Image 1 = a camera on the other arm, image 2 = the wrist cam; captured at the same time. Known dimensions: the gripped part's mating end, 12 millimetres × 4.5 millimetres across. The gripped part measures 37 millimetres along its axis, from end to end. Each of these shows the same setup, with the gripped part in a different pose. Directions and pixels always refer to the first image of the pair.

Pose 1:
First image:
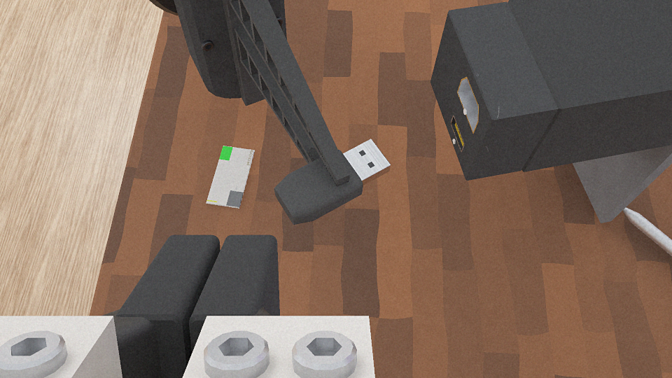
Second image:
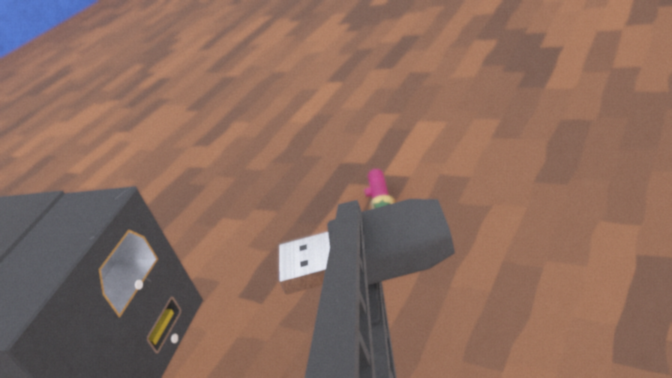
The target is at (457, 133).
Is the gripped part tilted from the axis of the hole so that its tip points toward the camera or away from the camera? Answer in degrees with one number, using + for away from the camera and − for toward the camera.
9
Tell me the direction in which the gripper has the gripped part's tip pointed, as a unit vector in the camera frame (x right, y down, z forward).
[0.85, -0.46, 0.24]

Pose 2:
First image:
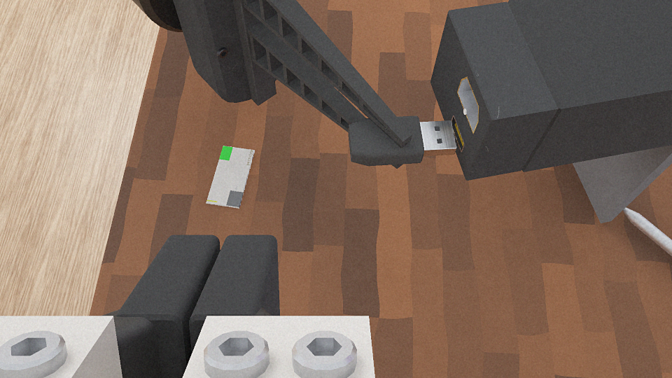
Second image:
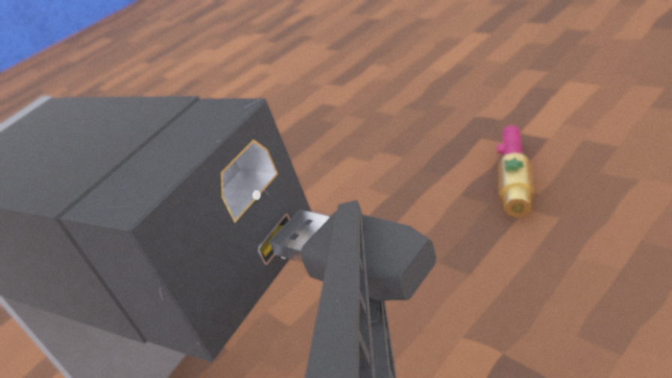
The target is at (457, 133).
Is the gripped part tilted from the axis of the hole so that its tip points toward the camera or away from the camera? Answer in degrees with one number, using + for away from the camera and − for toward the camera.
-4
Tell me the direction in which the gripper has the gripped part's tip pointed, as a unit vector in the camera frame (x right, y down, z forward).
[1.00, -0.06, 0.05]

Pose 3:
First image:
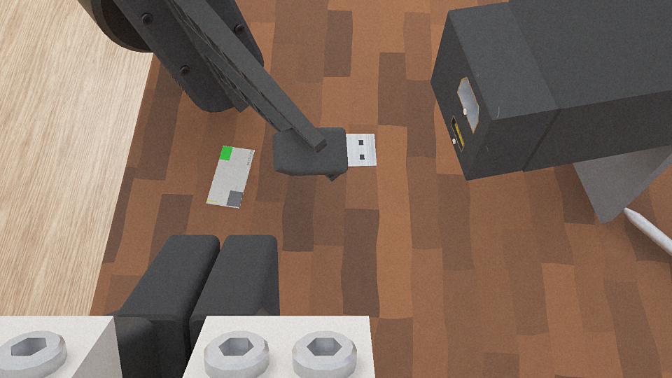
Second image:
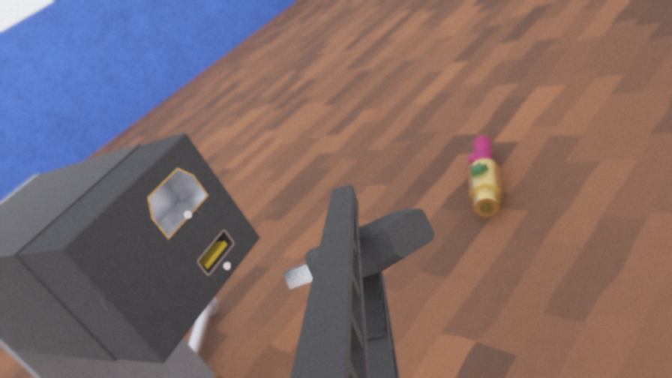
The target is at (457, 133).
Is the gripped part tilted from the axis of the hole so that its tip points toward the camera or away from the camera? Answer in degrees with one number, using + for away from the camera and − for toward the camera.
13
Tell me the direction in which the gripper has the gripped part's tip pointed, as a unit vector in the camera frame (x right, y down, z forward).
[0.94, -0.04, 0.33]

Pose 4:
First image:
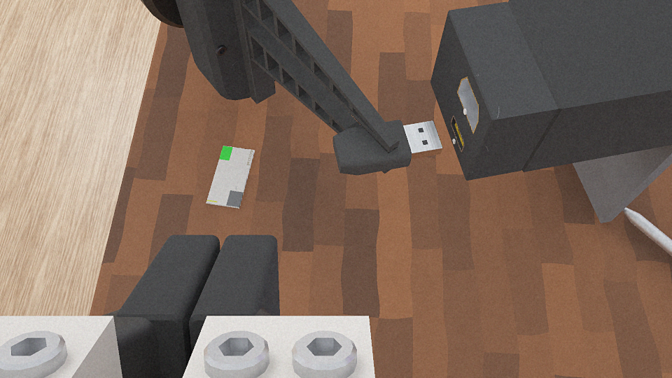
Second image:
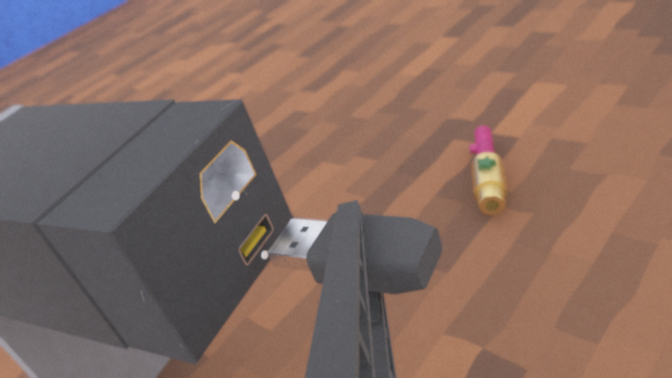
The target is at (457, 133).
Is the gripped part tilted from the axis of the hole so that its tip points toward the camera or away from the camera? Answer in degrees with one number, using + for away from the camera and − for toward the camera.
0
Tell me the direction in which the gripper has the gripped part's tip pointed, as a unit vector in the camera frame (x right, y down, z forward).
[0.98, -0.18, 0.11]

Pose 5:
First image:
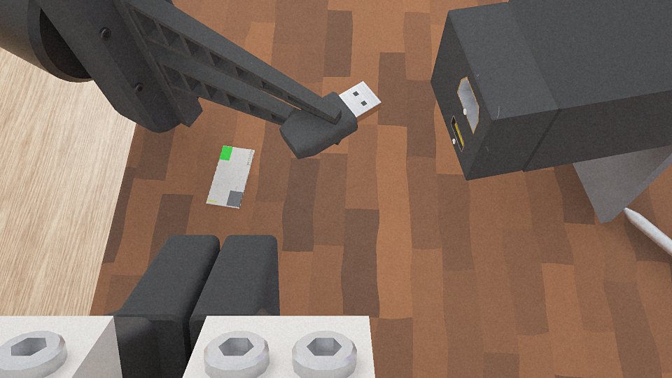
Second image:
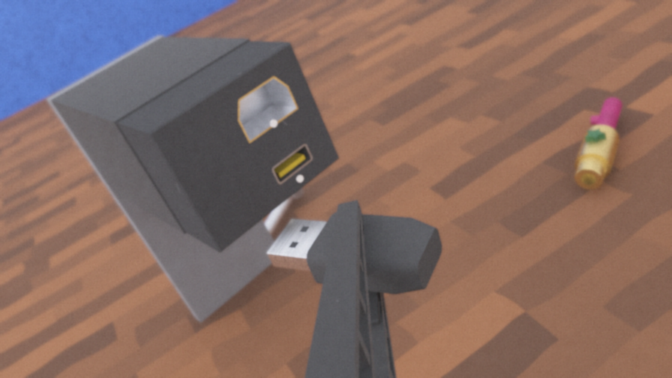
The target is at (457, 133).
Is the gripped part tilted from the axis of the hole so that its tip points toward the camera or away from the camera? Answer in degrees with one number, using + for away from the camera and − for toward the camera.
8
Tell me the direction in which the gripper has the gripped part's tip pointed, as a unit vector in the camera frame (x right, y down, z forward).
[0.83, -0.52, 0.20]

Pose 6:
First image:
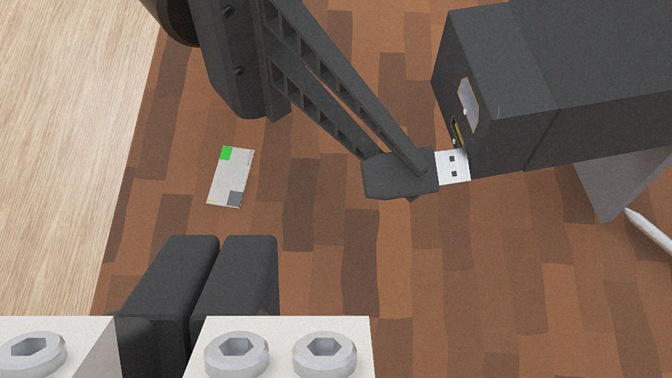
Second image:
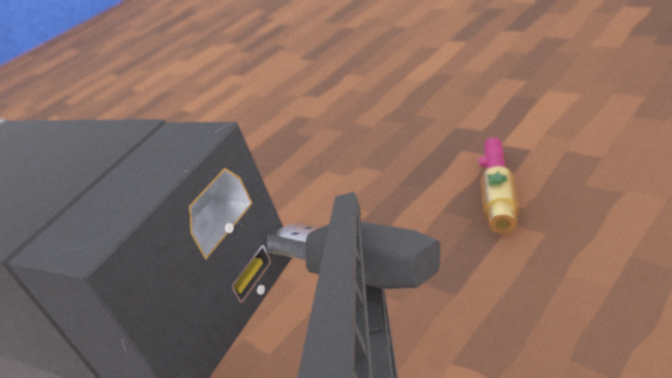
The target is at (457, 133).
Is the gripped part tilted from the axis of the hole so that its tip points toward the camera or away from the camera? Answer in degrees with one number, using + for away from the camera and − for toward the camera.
-3
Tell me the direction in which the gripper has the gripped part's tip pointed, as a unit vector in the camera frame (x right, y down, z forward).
[0.99, -0.15, 0.06]
